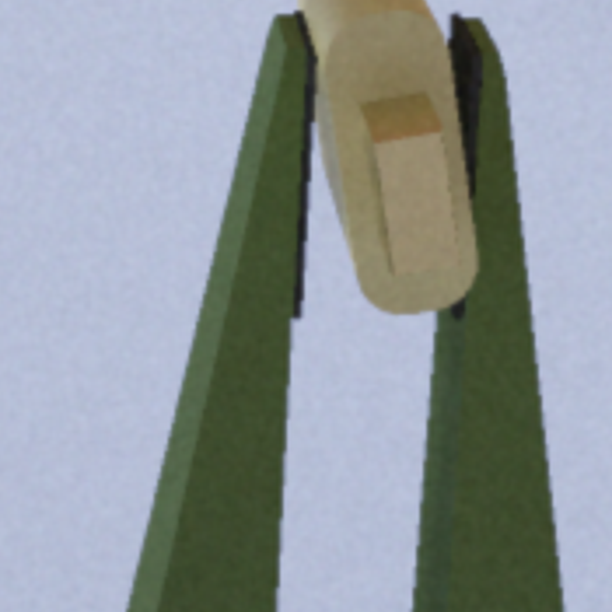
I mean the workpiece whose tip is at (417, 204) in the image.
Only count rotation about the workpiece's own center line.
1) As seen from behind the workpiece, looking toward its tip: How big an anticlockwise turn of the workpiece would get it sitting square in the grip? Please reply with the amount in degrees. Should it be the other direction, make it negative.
11
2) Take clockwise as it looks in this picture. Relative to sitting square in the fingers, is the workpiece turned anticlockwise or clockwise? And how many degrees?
anticlockwise, 11°
